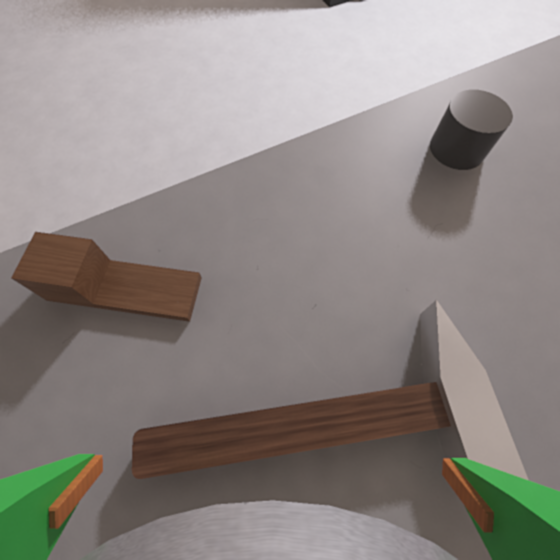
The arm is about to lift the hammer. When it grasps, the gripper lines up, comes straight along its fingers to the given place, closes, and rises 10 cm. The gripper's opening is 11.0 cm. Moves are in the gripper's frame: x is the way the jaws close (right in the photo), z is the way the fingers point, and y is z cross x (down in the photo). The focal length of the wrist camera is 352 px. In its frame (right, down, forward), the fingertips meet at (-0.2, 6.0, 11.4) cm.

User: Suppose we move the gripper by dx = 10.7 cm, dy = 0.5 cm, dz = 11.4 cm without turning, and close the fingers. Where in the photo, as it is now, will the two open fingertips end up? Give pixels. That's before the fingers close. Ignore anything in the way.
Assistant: (354, 366) and (522, 368)

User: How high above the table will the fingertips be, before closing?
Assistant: 1.1 cm

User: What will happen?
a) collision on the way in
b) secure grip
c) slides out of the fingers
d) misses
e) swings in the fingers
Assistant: b
